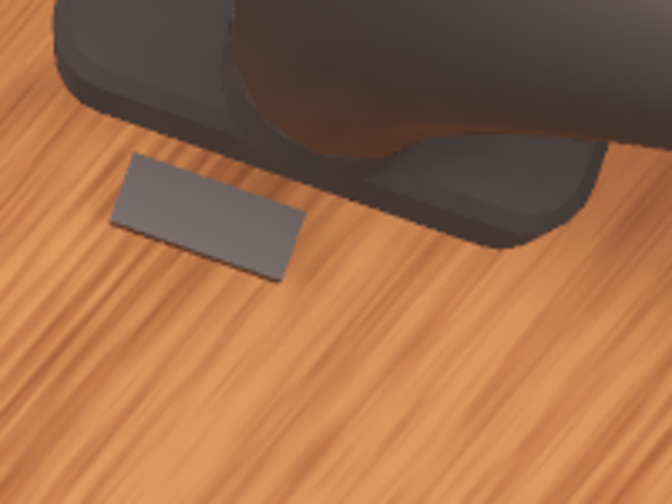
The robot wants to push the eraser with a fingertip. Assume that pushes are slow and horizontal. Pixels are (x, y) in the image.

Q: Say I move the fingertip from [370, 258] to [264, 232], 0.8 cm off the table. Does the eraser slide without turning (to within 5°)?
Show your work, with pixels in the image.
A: In the image, it goes mostly left.
The center of mass is at [206, 218].
The push's line passes through the center of mass.
Pushing left, through the center of mass, slides it with almost no turn.
Answer: Yes
